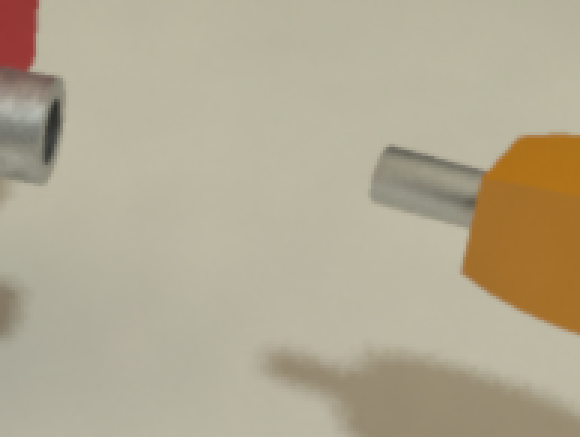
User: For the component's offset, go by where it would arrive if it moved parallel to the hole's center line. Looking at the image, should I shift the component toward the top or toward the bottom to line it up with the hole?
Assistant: Shift it toward the bottom of the image.
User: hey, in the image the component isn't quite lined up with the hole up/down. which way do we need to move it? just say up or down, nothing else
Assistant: down
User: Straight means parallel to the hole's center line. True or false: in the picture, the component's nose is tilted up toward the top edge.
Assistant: True
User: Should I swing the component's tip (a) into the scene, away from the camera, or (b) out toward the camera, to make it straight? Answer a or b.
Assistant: b
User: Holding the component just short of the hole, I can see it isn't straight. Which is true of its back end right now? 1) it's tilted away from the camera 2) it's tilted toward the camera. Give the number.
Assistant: 2
